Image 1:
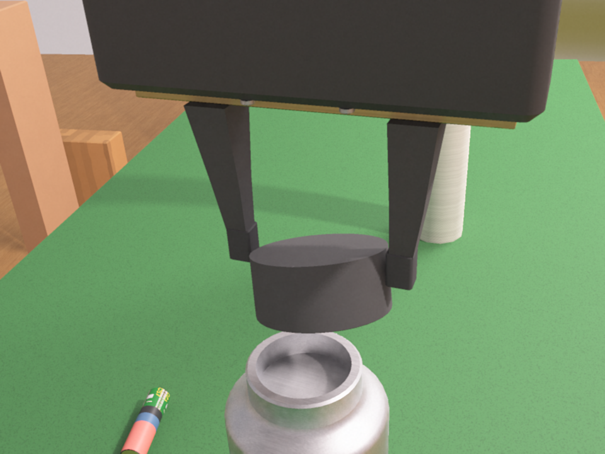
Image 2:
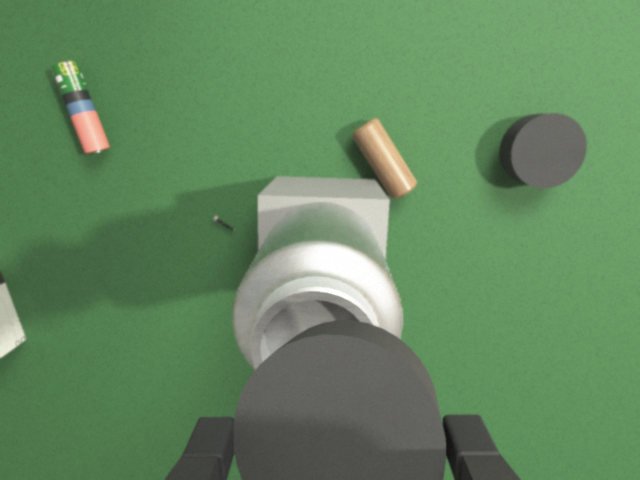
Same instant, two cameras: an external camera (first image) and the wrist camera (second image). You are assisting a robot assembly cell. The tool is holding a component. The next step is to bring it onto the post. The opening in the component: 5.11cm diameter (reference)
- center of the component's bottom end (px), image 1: (323, 309)
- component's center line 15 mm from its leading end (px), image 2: (340, 427)
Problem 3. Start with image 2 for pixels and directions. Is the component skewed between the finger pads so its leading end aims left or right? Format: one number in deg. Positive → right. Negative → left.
9
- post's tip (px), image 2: (315, 350)
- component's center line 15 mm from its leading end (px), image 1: (320, 272)
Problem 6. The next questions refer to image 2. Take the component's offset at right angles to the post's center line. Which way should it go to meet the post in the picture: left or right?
Left
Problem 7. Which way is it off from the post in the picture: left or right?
Right
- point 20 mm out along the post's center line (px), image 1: (301, 326)
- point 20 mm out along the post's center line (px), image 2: (313, 381)
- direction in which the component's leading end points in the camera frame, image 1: [0.09, 0.98, 0.19]
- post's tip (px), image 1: (303, 363)
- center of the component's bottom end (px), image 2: (347, 408)
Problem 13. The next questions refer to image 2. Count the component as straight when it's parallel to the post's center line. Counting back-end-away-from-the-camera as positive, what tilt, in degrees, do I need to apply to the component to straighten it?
17 degrees
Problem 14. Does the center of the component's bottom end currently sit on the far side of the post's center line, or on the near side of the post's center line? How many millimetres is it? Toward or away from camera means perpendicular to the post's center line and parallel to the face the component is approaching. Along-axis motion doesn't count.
far side, 1 mm
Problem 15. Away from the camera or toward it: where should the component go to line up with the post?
Toward it
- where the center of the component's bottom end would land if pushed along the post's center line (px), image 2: (344, 354)
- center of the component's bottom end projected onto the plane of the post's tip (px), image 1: (326, 371)
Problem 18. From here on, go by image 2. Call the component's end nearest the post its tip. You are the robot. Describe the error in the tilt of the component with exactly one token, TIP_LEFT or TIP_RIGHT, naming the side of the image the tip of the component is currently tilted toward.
TIP_RIGHT
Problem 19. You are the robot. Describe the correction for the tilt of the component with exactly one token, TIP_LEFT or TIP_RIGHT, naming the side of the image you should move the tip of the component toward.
TIP_LEFT
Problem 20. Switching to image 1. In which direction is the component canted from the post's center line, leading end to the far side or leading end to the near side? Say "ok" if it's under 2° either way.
near side
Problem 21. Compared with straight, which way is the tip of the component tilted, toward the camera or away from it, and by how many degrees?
Toward the camera, 19°
